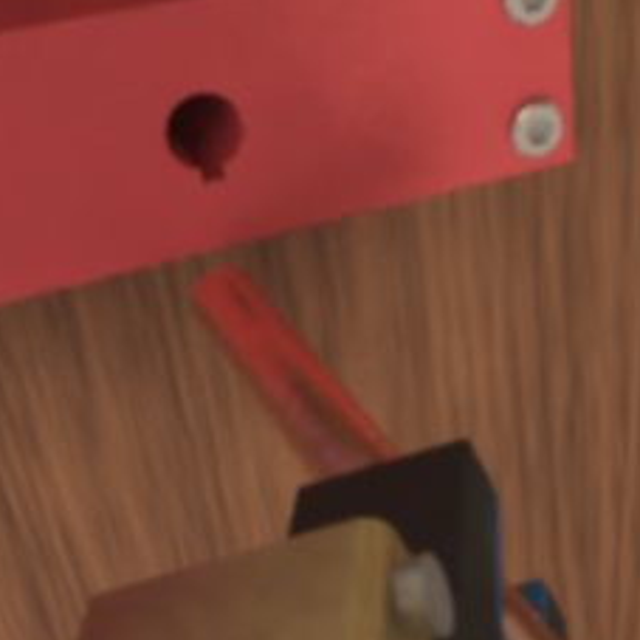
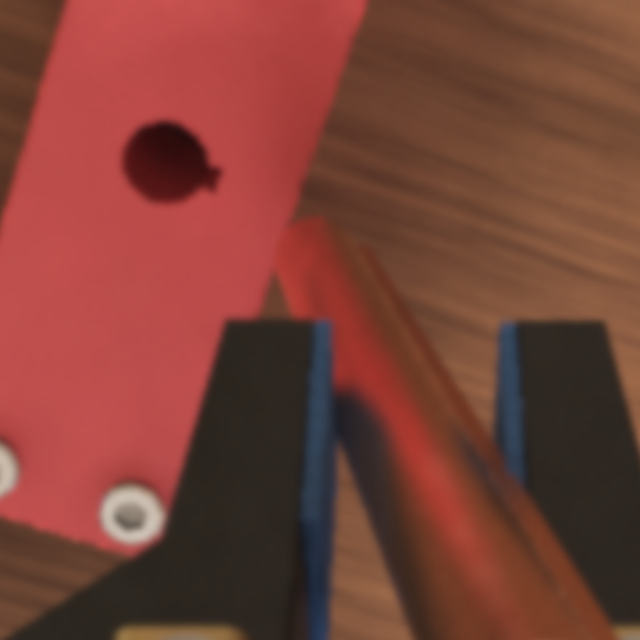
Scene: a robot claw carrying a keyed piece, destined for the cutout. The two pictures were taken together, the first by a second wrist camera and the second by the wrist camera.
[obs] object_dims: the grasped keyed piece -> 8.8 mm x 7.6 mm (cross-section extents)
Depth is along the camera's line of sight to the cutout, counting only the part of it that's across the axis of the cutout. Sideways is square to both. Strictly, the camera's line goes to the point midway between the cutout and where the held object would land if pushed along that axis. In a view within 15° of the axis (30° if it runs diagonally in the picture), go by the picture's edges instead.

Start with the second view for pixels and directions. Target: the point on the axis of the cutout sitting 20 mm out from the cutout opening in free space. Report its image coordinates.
(126, 221)
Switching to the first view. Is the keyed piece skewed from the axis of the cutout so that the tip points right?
no
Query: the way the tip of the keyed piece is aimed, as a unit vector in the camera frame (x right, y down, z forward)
[-0.53, -0.57, 0.63]
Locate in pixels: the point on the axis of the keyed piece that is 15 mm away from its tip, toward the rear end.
(283, 374)
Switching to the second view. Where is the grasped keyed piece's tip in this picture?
(314, 256)
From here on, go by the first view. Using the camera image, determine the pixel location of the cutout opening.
(205, 132)
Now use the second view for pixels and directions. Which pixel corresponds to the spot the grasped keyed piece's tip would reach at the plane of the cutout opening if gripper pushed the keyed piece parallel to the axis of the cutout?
(317, 241)
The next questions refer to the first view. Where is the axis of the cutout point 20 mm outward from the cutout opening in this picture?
(262, 199)
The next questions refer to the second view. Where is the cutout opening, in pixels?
(165, 162)
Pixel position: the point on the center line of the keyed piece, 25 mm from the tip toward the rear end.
(351, 333)
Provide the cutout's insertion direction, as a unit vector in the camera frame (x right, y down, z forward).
[-0.02, -0.29, 0.96]
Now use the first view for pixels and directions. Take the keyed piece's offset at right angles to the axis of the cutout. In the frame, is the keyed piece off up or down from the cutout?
down
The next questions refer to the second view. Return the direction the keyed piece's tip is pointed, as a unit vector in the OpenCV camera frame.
[-0.20, -0.23, 0.95]
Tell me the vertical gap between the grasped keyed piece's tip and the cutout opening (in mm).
4.7
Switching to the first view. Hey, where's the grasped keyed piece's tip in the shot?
(222, 297)
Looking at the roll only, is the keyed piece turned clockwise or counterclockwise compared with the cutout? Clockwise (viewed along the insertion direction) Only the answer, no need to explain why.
counterclockwise
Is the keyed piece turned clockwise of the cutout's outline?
No.
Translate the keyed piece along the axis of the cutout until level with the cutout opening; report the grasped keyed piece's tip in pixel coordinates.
(211, 280)
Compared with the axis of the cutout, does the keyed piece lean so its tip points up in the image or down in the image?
up
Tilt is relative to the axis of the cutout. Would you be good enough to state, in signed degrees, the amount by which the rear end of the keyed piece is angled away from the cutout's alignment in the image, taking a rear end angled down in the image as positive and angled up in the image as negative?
+8°
